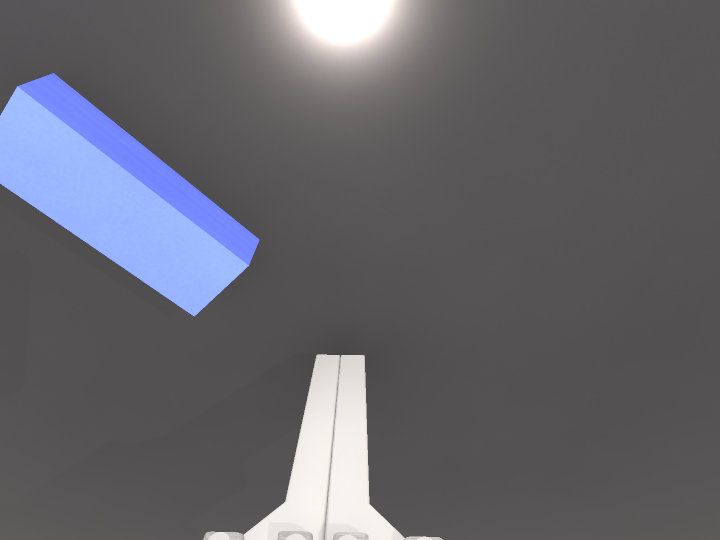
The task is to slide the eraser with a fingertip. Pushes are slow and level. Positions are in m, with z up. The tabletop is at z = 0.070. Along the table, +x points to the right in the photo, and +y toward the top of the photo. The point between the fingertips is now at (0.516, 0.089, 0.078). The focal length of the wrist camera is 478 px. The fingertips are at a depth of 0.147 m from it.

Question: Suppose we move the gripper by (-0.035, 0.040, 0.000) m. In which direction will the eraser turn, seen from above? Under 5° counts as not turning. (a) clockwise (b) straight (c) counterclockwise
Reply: b

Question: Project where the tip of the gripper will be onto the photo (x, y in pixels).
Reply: (204, 270)

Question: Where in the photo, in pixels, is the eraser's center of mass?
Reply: (130, 205)
